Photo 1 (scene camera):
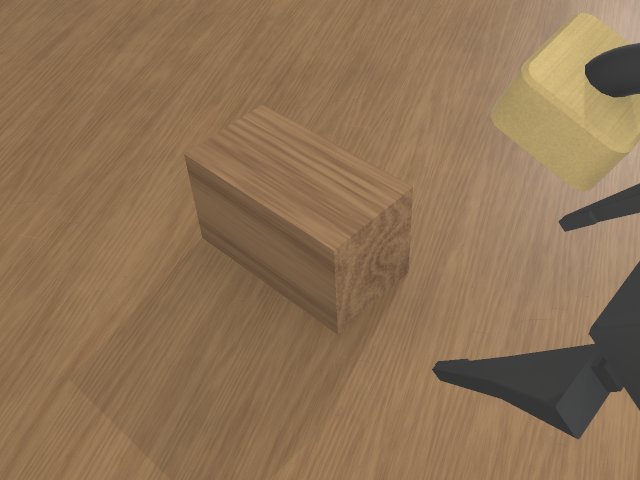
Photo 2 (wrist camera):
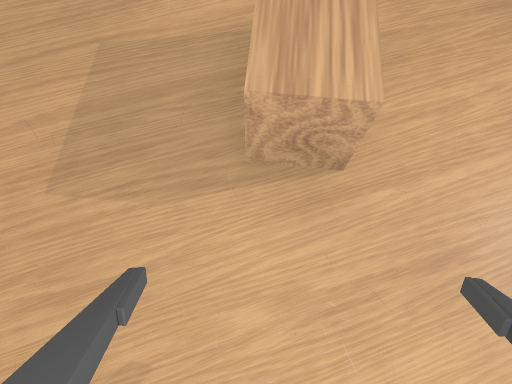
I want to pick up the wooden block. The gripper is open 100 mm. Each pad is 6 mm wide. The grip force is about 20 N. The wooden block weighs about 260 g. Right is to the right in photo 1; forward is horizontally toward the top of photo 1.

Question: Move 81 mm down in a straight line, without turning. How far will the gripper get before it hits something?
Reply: About 69 mm
